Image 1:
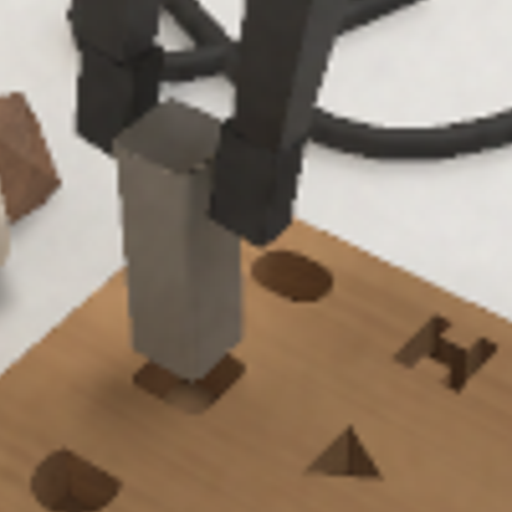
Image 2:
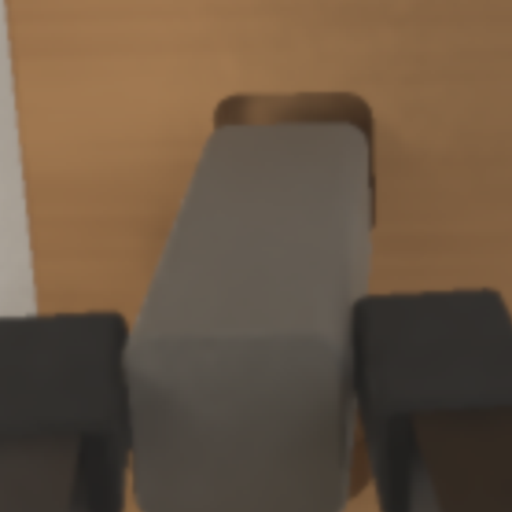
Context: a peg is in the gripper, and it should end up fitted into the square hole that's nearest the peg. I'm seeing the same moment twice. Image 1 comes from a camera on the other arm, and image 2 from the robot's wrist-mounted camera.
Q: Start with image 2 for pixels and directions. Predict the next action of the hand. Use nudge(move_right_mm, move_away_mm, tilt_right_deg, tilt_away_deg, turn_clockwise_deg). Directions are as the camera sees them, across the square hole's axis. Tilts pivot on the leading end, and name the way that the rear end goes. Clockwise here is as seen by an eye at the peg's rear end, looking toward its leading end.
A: nudge(-0.1, -0.1, 0, 0, 0)
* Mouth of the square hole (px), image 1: (189, 373)
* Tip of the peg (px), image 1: (187, 341)
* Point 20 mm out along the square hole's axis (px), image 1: (183, 273)
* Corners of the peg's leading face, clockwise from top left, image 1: (125, 347), (180, 298), (249, 334), (195, 386)
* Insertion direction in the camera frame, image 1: [0.04, 0.70, 0.71]
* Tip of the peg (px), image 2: (288, 199)
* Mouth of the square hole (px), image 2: (294, 169)
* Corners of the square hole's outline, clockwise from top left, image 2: (210, 94), (372, 91), (376, 242), (220, 244)
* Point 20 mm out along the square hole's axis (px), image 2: (272, 265)
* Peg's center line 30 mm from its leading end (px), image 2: (249, 372)
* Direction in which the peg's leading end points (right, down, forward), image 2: [0.08, -0.34, 0.94]
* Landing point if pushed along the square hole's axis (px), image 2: (295, 170)
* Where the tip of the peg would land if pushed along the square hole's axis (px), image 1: (189, 374)
